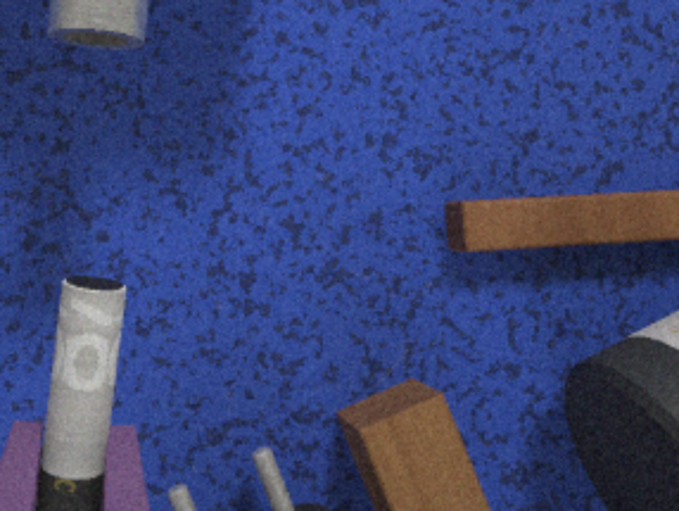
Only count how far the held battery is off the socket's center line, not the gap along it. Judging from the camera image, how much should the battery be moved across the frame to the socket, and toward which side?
3 mm toward the left

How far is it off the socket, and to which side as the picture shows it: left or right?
3 mm to the right

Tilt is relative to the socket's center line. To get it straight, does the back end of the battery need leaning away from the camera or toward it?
Toward the camera

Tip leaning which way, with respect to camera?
Toward the camera.

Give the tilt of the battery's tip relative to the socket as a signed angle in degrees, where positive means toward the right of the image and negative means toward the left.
+1.8°
